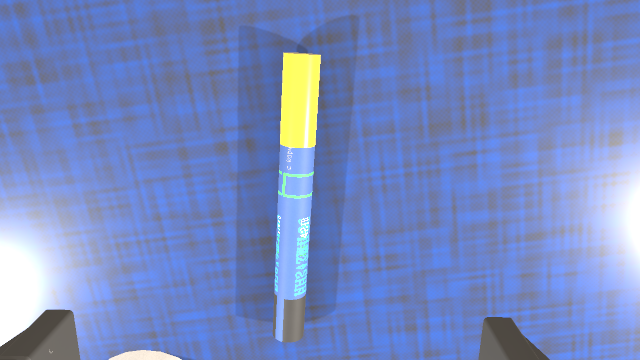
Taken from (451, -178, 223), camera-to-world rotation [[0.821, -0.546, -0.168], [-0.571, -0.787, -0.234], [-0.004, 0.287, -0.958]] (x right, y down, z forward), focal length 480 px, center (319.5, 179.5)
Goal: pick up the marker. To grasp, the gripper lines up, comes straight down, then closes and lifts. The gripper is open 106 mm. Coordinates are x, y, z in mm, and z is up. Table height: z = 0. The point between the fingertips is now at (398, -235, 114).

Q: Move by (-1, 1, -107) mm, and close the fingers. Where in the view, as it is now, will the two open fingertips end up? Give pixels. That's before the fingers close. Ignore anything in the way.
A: (184, 202) and (406, 206)

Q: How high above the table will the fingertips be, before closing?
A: 7 mm

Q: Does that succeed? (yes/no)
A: yes
